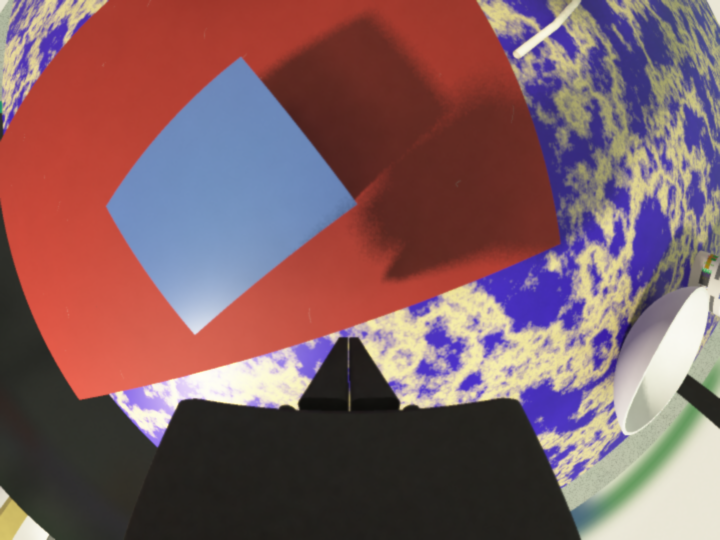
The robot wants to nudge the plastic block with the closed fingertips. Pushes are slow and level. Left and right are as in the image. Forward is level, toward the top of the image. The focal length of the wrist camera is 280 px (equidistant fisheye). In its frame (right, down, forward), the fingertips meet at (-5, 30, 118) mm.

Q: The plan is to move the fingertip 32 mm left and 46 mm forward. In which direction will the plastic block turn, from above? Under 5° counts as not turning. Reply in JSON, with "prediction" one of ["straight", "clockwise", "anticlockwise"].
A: {"prediction": "straight"}

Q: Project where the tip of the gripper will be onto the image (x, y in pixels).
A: (266, 234)

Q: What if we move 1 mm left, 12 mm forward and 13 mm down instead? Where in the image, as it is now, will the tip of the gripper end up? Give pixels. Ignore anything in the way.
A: (347, 303)

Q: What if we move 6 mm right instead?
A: (363, 340)

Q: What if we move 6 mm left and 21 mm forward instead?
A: (333, 294)

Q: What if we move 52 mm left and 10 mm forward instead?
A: (232, 318)
